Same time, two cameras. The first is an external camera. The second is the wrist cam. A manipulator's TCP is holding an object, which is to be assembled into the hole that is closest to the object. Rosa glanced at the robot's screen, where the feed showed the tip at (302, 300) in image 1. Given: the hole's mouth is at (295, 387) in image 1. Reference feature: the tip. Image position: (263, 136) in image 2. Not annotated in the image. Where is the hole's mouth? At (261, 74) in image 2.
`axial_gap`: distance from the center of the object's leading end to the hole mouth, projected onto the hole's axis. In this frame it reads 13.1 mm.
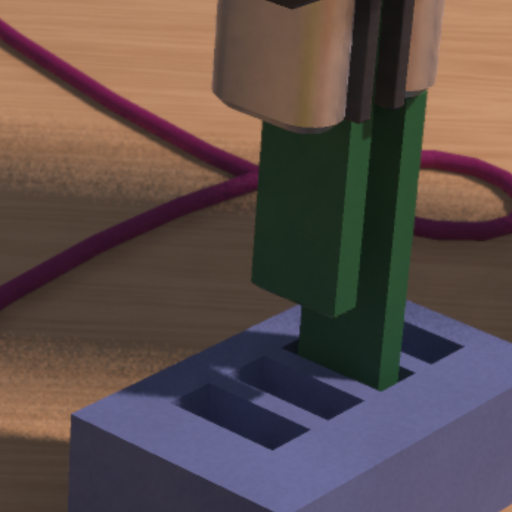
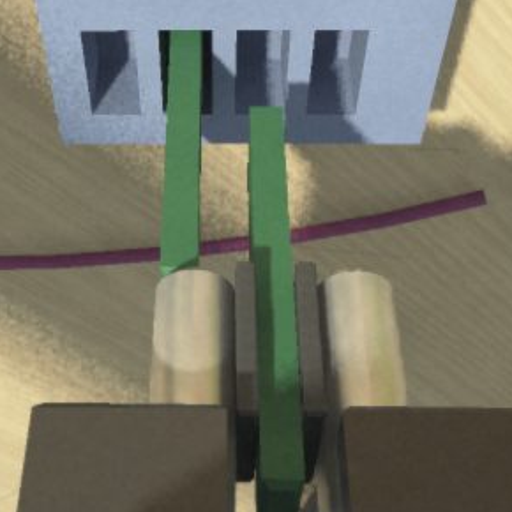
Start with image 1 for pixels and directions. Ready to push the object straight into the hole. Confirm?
Yes. It's lined up and straight, so guide it straight in.
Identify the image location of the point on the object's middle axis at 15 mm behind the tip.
(310, 196)
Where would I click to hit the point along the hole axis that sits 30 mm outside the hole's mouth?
(312, 183)
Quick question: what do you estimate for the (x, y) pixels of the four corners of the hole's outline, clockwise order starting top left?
(226, 374), (264, 355), (365, 400), (328, 420)
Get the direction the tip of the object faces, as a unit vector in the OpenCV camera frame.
[-0.09, 0.87, 0.48]
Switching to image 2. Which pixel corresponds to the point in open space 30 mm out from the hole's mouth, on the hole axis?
(268, 228)
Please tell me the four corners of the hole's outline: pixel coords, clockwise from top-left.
(236, 30), (290, 29), (283, 114), (234, 114)
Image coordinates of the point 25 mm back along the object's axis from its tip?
(269, 279)
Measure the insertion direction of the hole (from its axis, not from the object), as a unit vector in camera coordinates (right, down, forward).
[0.01, -0.78, 0.63]
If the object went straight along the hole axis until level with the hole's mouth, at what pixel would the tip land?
(261, 74)
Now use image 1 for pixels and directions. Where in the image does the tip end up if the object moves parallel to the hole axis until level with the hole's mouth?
(295, 387)
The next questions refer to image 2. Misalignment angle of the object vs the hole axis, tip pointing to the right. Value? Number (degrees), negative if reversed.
0
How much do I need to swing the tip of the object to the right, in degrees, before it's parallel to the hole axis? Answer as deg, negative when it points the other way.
0
